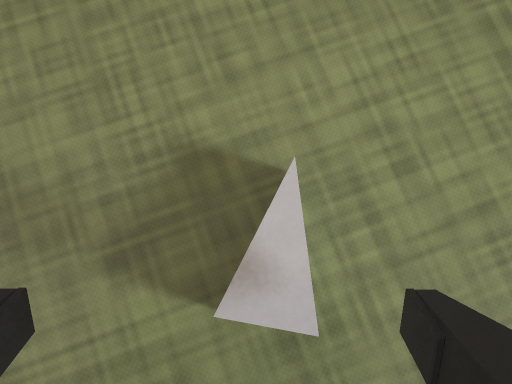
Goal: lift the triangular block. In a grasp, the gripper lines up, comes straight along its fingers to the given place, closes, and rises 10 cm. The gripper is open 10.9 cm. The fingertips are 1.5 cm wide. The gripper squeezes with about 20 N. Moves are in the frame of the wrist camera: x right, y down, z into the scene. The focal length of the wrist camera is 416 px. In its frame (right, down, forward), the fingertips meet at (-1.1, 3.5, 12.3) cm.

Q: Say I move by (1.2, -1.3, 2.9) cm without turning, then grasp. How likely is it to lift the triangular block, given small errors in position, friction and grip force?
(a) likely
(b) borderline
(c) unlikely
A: b
